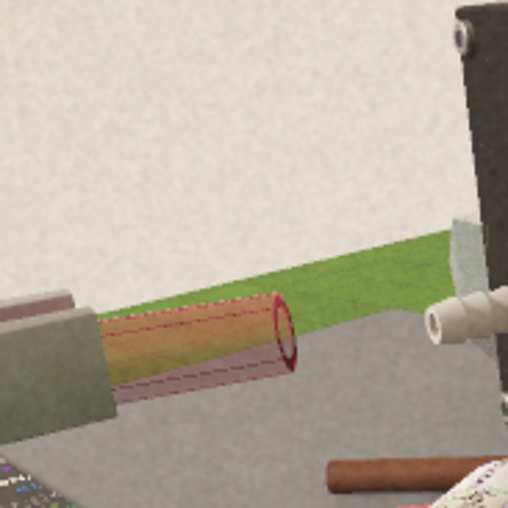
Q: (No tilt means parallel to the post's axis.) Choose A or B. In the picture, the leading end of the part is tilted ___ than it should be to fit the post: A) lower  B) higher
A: A
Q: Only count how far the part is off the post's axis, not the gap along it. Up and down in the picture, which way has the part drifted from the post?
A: Up
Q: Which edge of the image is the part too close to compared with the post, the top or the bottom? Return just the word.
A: top
